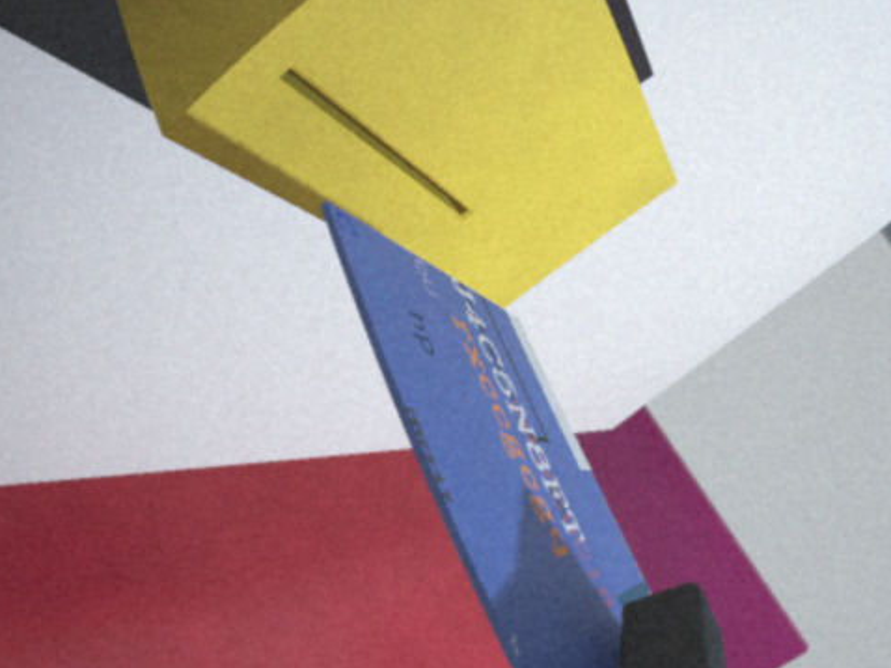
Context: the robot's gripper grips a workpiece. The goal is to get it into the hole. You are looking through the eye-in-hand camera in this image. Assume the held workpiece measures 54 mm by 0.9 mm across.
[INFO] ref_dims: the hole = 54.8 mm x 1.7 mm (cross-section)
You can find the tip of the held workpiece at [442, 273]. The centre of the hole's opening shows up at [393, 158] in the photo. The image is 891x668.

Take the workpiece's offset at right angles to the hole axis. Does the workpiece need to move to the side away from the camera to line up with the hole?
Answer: Yes
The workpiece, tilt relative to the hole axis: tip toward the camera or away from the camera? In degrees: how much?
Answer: 0°
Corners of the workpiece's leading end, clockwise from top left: [327, 208], [334, 203], [515, 315], [510, 318]
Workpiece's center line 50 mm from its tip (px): [613, 644]
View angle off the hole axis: 55°
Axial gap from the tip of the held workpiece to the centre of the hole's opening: 22.8 mm
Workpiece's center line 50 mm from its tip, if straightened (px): [663, 616]
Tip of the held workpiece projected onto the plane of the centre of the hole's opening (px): [367, 150]
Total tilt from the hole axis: 8°
